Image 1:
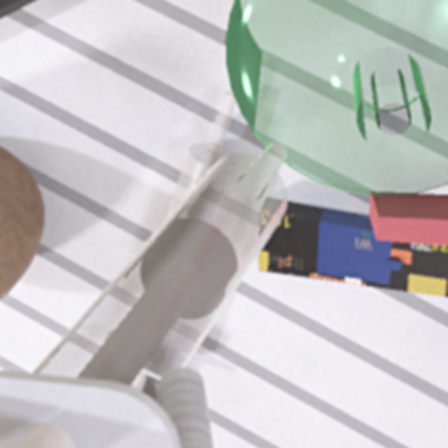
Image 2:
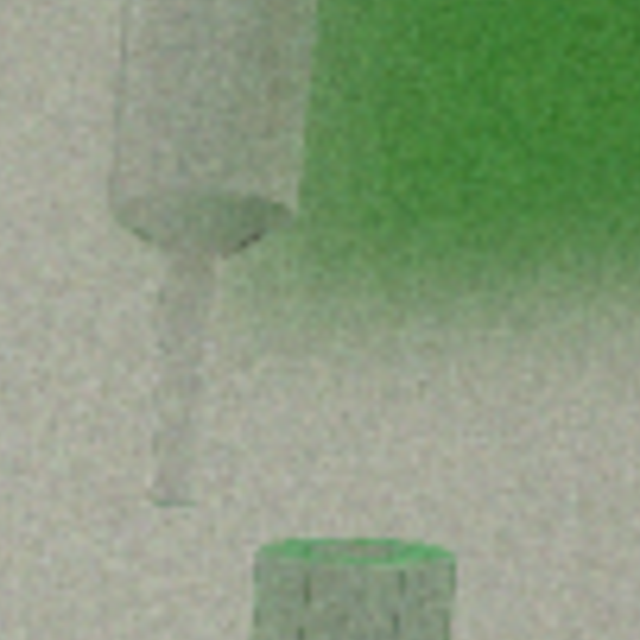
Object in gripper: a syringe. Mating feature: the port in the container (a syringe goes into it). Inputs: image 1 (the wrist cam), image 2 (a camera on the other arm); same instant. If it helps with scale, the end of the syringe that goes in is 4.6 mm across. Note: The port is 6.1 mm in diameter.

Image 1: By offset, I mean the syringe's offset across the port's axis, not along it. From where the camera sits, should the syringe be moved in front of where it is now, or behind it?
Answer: in front
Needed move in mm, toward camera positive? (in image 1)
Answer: 5.4 mm
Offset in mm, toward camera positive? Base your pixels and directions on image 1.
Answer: -5.4 mm
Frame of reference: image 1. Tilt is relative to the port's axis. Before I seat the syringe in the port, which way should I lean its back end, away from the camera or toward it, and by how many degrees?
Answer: Away from the camera, by 7 degrees.
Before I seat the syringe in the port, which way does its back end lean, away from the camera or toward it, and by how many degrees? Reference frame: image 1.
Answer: Toward the camera, by 7 degrees.
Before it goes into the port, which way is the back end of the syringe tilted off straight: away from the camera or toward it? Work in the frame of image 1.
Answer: The back end is tilted 7° toward the camera.
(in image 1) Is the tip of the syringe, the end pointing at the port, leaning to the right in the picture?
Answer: Yes
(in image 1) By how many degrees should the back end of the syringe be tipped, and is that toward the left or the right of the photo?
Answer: 12°, toward the right.
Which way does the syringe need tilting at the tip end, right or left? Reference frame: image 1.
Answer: Left
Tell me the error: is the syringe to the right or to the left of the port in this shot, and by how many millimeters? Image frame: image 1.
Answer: To the left, 20.3 millimeters
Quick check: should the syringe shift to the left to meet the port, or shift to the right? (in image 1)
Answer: It should shift to the right.
